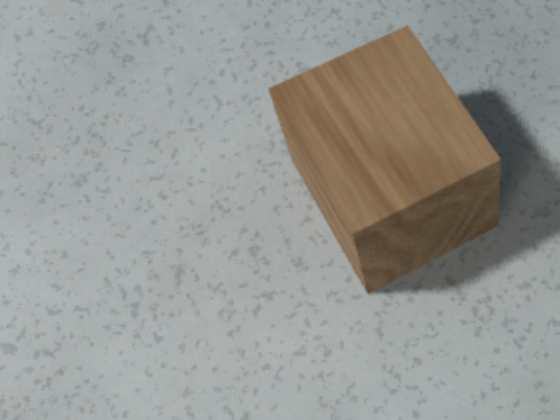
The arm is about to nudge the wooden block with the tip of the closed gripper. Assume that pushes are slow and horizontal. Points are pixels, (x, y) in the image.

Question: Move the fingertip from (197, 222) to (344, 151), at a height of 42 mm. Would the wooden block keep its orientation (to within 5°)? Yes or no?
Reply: Yes

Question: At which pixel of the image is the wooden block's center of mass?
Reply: (387, 159)
